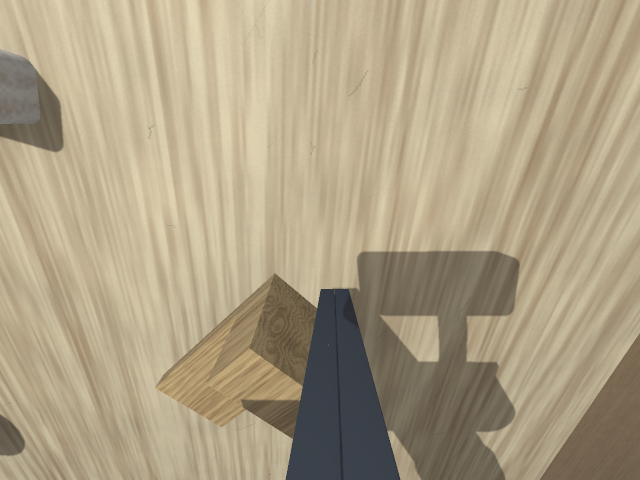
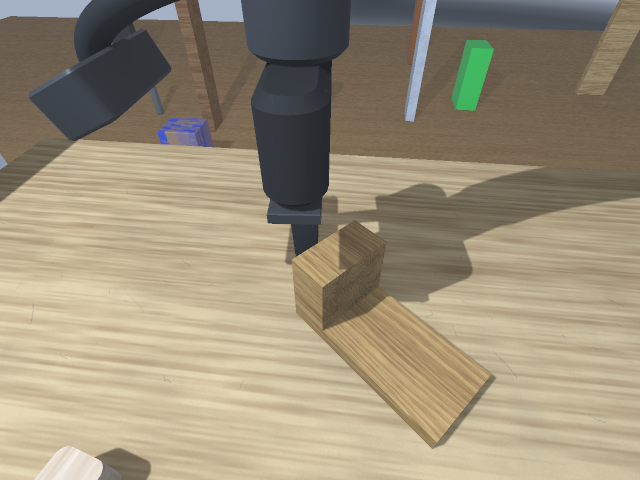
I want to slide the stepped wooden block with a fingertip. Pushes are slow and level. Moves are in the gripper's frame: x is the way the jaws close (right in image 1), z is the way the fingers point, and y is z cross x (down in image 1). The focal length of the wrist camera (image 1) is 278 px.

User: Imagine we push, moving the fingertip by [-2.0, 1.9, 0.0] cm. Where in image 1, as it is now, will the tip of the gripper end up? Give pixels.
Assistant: [297, 327]

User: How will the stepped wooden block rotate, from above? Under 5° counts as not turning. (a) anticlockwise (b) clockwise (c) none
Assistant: c
